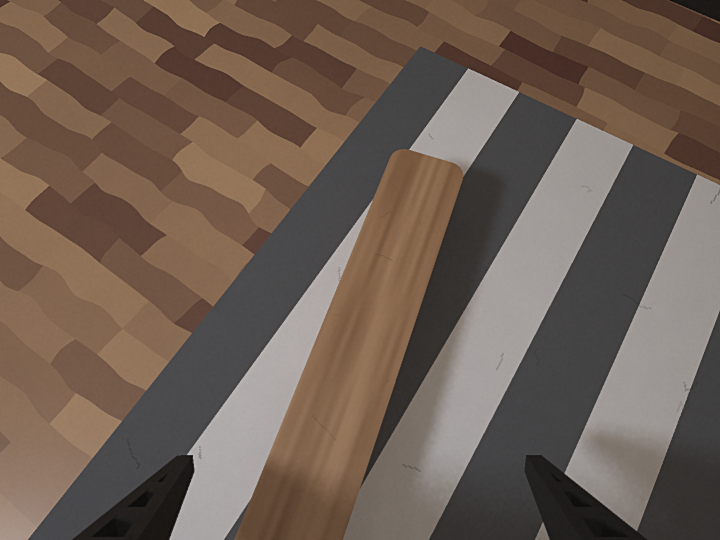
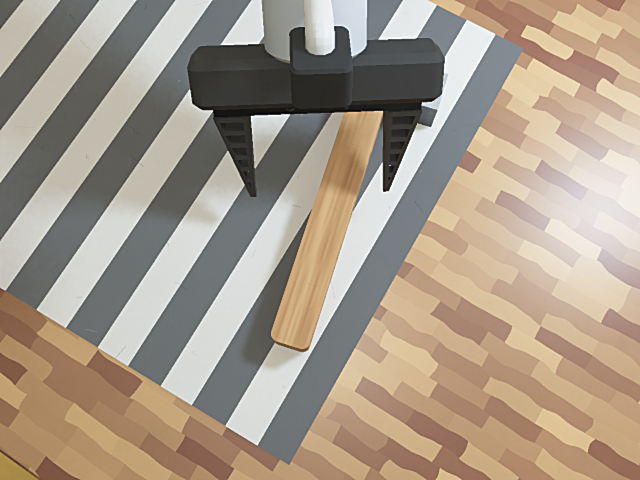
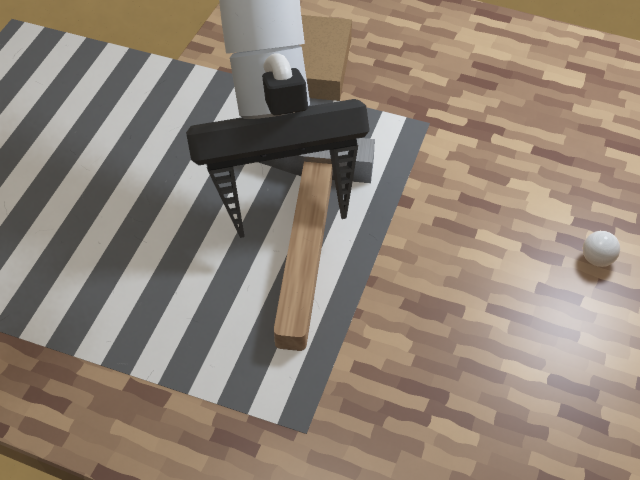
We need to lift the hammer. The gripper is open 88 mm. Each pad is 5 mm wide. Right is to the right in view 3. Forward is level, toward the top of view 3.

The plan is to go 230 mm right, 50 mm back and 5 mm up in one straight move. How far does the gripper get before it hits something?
All the way
